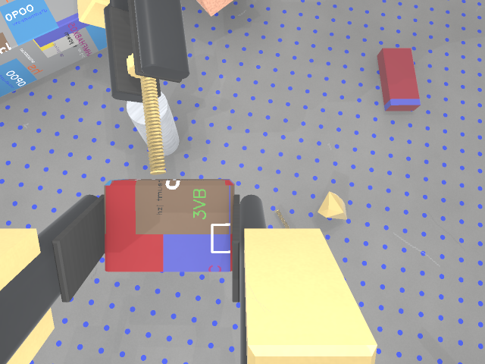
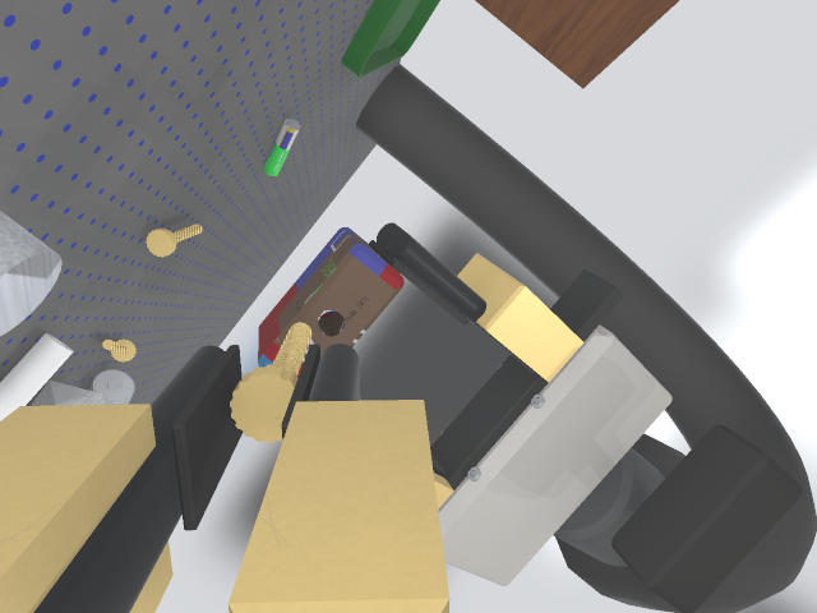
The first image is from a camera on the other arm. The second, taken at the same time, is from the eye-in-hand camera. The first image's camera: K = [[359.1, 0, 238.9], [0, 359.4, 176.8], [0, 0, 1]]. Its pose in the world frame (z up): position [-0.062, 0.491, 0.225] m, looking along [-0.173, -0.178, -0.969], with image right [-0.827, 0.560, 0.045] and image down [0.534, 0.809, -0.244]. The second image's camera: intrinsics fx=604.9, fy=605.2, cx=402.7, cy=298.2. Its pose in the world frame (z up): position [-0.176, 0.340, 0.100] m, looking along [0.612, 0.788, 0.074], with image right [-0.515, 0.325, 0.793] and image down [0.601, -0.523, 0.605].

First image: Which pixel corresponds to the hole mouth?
[172, 179]

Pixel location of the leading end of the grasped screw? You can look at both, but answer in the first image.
[158, 173]

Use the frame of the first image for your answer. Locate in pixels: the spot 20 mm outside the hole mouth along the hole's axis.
[172, 122]

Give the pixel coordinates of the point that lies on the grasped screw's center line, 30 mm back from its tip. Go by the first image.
[149, 95]

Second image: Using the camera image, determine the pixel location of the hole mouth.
[331, 323]

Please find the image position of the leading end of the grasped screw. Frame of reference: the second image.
[300, 332]

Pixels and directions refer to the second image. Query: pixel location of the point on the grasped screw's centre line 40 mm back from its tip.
[272, 399]

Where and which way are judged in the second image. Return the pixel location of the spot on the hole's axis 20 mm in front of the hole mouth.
[341, 349]

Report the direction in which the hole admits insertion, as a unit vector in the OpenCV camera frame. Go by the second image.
[-0.22, -0.26, 0.94]

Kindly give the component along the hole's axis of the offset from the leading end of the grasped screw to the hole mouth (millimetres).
2.1 mm

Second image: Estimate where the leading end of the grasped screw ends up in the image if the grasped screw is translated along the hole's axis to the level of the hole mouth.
[300, 330]

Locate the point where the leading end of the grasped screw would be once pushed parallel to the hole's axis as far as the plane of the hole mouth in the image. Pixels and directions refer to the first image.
[158, 179]

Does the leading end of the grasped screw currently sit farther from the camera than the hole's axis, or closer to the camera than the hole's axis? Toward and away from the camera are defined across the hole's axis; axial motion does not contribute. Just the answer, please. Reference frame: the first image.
farther

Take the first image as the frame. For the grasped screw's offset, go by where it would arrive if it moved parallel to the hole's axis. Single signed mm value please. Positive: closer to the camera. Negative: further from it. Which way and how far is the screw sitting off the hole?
-6.6

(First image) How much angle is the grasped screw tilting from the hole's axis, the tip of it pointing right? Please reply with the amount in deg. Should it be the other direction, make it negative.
6

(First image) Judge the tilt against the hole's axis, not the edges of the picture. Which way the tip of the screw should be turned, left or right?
It should be turned to the left.

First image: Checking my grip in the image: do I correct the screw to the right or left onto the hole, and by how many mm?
Right, 5.1 mm

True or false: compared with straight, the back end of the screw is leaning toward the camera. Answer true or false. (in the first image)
false

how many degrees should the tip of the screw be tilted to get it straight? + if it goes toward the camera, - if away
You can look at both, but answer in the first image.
-10°
